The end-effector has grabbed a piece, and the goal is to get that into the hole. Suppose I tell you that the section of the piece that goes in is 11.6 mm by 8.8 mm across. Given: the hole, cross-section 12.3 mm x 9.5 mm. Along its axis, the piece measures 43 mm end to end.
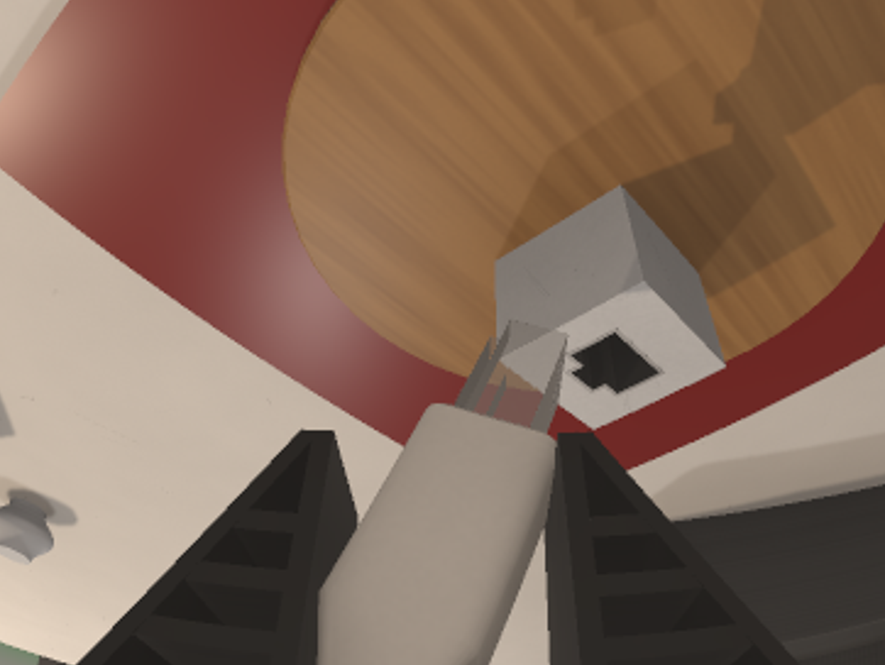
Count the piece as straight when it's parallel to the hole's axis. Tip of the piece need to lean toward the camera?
Yes
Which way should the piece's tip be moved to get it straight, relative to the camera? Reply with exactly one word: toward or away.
toward
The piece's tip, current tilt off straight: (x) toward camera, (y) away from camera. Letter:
y
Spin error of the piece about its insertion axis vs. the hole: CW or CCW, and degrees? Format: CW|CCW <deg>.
CW 40
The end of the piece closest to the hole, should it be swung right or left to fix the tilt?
It should be swung left.
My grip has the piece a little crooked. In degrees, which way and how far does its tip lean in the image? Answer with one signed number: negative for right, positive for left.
-19°
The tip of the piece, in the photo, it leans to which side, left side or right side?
right
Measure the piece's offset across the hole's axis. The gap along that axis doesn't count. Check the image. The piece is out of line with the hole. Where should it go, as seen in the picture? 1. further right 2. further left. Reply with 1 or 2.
1
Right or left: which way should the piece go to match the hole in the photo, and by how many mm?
Right, 10 mm
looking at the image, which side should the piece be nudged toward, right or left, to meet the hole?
right
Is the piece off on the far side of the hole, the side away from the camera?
No
